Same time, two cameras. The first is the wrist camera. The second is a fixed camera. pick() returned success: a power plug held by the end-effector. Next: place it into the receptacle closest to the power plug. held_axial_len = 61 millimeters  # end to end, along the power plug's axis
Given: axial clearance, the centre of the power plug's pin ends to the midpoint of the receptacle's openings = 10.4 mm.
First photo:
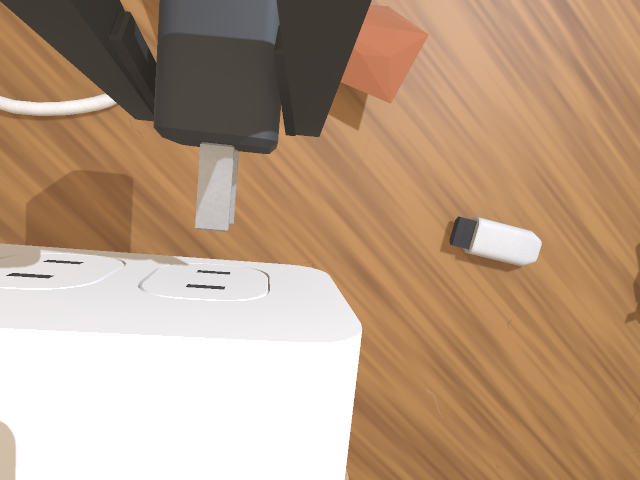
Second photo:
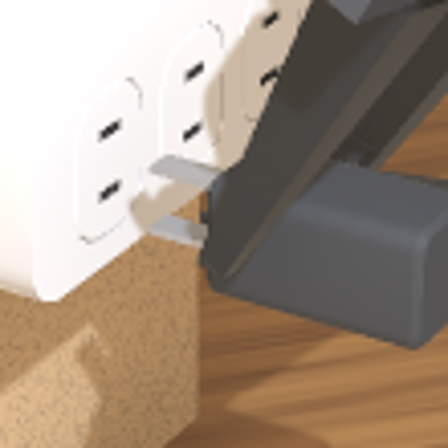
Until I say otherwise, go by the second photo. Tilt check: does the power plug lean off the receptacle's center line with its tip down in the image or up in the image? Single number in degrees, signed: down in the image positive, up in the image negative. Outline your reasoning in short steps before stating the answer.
Tip at [156, 193]
50 mm back along its center line: [393, 259]
If it were straight, that would be at [393, 259]
The difference has a component of 0.0 px down in the image
At about 5.54 px/mm, that's 0.0 / 5.54 = 0.0 mm
Its rear end leans asin(0.0 / 50) = 0° that way
Final answer: 0

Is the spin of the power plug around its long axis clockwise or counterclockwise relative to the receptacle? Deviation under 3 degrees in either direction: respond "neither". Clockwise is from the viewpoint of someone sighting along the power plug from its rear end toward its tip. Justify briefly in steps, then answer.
Across its tip, its midline runs from [156, 227] to [156, 159]
Matched to the receptacle, that would run from [156, 227] to [156, 159]
So it's rolled about 0°
Final answer: neither

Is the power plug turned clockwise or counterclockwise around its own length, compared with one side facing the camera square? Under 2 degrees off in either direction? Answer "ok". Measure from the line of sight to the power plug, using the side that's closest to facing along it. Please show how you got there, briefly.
Across its tip, its midline runs from [156, 227] to [156, 159]
Square to the camera, that would run from [146, 230] to [166, 157]
So it's rolled about 30° counterclockwise
Final answer: counterclockwise

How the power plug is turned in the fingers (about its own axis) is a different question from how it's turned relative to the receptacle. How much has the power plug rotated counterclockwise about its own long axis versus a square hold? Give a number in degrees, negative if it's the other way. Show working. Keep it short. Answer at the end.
Across its tip, its midline runs from [156, 227] to [156, 159]
Square in the fingers, that would run from [152, 229] to [160, 157]
So it's rolled about 10° counterclockwise
Final answer: 10

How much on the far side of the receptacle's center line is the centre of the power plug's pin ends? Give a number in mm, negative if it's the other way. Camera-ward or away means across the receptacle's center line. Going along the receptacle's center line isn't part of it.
2.0

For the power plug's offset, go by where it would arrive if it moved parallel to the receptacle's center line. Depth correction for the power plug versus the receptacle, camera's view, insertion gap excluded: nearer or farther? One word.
nearer
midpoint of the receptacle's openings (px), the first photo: [210, 279]
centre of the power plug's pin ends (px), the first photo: [215, 226]
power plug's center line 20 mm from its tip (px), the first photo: [222, 130]
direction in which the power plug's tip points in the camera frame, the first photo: [-0.10, 0.99, 0.13]
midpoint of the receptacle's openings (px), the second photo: [109, 161]
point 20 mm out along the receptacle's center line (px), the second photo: [200, 186]
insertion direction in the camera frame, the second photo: [-0.88, -0.24, 0.42]
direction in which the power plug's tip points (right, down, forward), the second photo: [-0.88, -0.24, 0.42]
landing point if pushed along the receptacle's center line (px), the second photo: [109, 180]
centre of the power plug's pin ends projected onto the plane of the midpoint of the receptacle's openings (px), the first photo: [212, 274]

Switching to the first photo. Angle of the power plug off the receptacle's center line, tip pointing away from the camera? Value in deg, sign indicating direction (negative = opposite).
0
